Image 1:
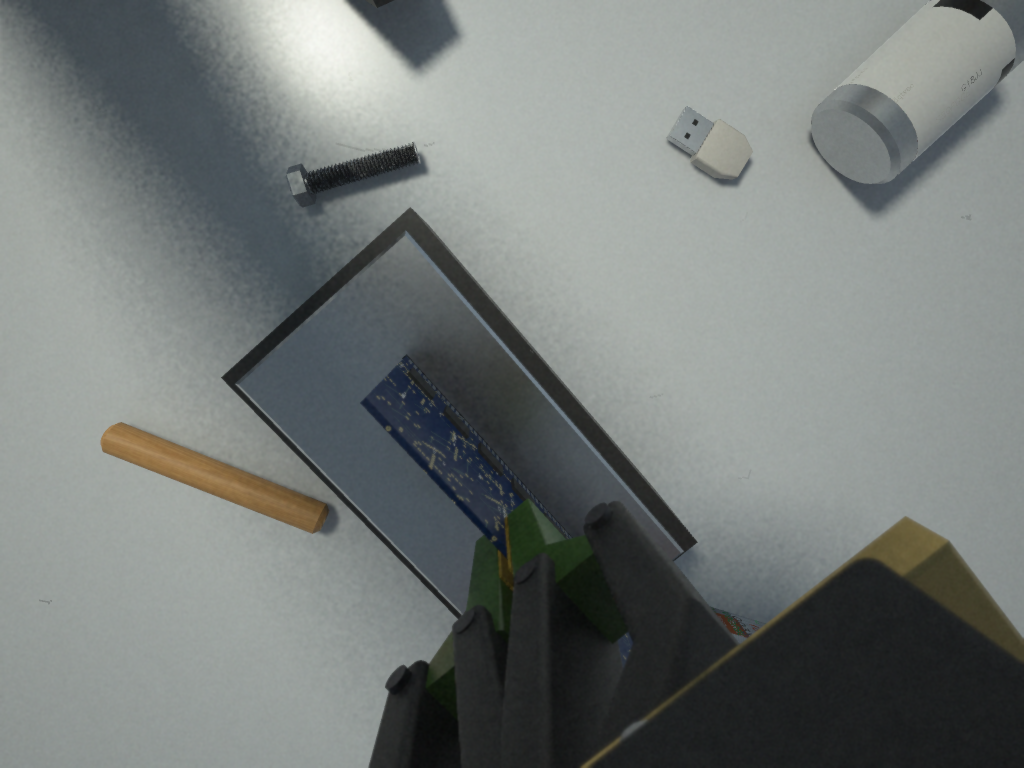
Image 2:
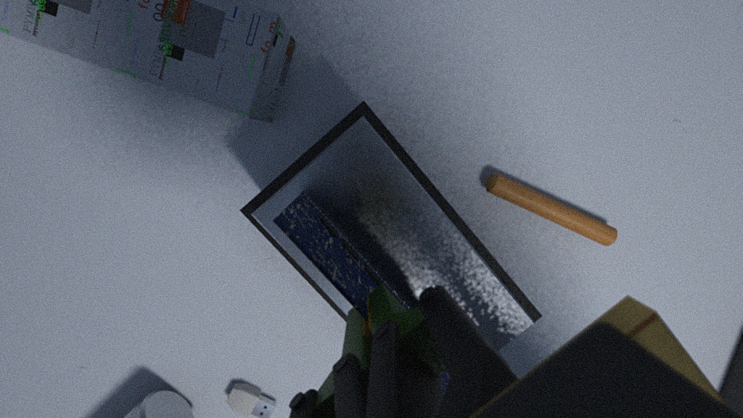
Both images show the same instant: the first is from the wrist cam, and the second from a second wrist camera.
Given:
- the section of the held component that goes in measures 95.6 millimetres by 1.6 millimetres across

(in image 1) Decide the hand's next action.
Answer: It's lined up and straight, so push it straight in.
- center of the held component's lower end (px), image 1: (512, 476)
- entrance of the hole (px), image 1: (512, 475)
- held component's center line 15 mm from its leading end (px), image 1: (515, 494)
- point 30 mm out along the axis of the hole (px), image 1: (517, 514)
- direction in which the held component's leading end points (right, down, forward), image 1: [-0.05, -0.18, 0.98]
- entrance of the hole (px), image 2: (372, 269)
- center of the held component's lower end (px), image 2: (372, 269)
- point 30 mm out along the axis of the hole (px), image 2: (375, 295)
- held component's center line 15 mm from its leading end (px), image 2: (373, 281)
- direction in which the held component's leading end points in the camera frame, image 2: [-0.04, -0.17, 0.98]
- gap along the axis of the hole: 0.3 mm
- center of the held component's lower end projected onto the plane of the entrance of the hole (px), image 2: (372, 269)
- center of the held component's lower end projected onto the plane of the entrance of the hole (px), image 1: (512, 475)
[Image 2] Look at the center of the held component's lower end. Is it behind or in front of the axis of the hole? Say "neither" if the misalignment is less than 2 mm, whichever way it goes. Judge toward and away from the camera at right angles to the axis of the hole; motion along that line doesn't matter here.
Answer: neither
